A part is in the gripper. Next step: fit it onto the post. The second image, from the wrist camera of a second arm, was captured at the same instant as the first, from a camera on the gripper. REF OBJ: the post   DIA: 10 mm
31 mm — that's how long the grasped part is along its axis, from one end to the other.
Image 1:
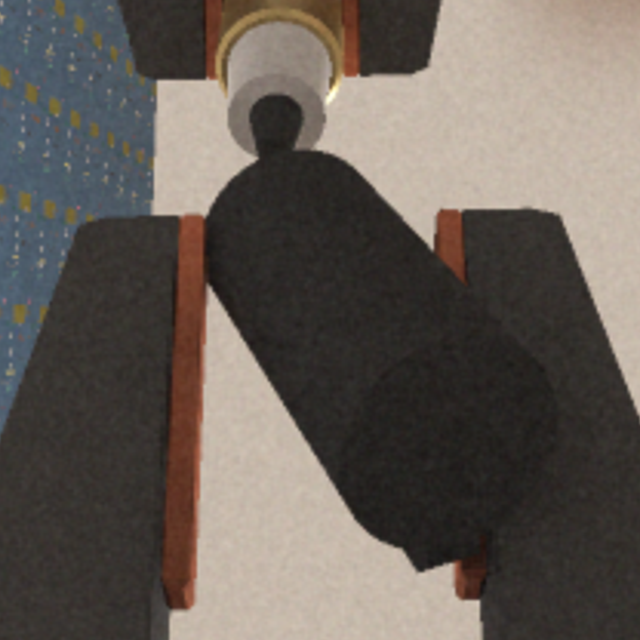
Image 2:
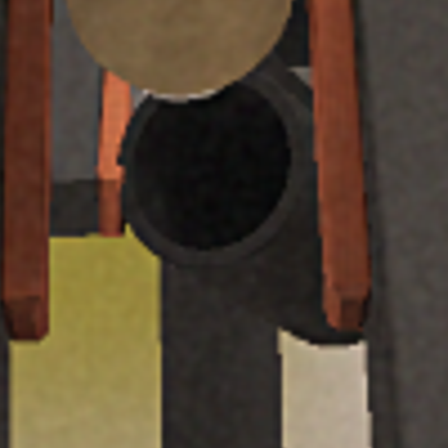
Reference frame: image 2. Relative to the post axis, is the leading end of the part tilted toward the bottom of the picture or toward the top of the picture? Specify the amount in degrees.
4° up
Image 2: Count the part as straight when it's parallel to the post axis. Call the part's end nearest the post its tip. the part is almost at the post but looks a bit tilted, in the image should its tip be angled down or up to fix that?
its tip should be angled down.
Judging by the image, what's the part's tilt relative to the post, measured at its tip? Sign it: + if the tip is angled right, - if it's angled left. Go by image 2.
-19°
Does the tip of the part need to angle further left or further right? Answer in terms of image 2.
Further right
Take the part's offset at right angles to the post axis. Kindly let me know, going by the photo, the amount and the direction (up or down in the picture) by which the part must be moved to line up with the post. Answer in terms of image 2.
Up, 3.8 mm
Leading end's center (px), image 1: (289, 235)
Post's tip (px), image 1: (274, 154)
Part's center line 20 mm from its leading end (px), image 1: (385, 359)
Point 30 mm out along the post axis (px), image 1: (263, 355)
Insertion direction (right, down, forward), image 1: [-0.06, -0.37, 0.93]
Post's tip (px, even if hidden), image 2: (181, 46)
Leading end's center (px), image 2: (210, 163)
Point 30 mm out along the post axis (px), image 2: (183, 130)
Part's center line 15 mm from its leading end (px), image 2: (276, 210)
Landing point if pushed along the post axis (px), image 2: (212, 109)
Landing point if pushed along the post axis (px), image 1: (293, 113)
